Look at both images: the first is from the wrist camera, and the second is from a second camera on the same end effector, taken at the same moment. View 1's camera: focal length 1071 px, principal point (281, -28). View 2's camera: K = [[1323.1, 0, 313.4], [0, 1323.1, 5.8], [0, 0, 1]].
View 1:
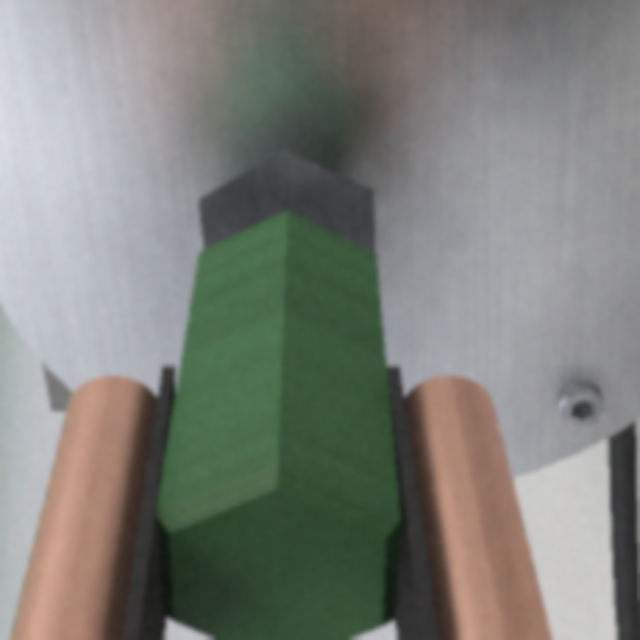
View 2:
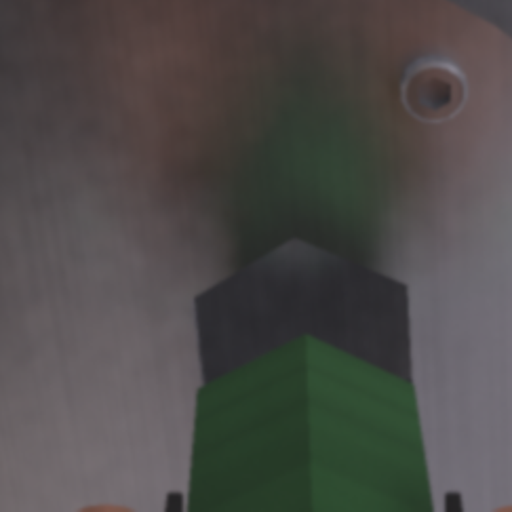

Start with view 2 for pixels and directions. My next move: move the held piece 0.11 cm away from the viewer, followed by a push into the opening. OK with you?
Not yet. That move goes the wrong way. Twist the held piece 4° anticlockwise, as seen from its tail end. Shift the held piece 0.11 cm toward the viewer. Then guide it straight in.
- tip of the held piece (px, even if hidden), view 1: (287, 289)
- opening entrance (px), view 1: (289, 237)
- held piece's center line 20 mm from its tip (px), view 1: (282, 427)
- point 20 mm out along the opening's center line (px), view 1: (288, 353)
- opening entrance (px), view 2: (303, 344)
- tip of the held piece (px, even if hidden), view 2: (305, 429)
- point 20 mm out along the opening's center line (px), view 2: (304, 488)
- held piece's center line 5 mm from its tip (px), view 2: (307, 467)
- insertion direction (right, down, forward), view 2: [-0.01, -0.36, 0.93]
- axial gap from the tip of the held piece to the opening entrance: 1.11 cm
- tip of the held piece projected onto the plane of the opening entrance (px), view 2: (305, 353)
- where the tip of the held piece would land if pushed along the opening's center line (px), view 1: (288, 229)
